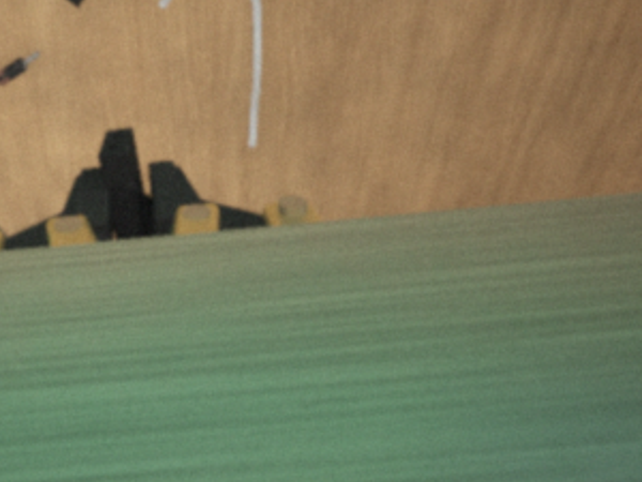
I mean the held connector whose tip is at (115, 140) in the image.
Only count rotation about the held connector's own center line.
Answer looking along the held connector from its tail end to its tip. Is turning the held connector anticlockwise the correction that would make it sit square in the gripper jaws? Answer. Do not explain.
No
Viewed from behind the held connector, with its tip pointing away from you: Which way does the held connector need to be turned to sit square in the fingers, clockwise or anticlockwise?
Clockwise
